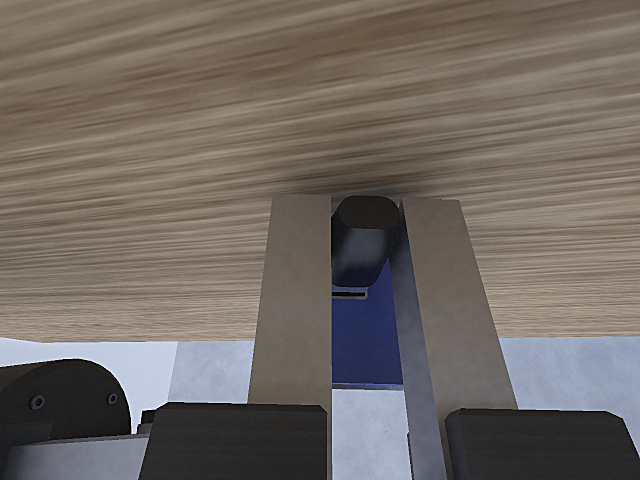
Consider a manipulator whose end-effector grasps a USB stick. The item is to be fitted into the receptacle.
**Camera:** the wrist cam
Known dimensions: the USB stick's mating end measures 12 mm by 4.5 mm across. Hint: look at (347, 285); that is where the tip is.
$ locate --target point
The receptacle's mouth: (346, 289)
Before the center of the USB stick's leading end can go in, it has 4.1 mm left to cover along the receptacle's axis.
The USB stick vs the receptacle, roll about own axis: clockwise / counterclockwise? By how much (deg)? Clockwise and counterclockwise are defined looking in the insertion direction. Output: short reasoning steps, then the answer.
Across its tip, its midline runs from (329, 285) to (366, 286)
Matched to the receptacle, that would run from (329, 285) to (366, 286)
So it's rolled about 0°
Final answer: 0°
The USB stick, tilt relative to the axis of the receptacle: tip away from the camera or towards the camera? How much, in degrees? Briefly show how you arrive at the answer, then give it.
Tip at (347, 285)
30 mm back along its center line: (359, 243)
If it were straight, that would be at (357, 251)
The difference has a component of 8.0 px away from the camera
At about 3.75 px/mm, that's 8.0 / 3.75 = 2.1 mm
Its back end leans asin(2.1 / 30) = 4° that way, so its tip points towards the camera
Final answer: Towards, 4°
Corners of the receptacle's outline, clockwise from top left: (328, 282), (364, 282), (365, 296), (327, 295)
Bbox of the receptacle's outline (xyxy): [327, 282, 365, 296]
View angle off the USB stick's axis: 21°
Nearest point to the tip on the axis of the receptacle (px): (347, 285)
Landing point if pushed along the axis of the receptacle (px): (346, 289)
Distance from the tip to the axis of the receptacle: 0.0 mm
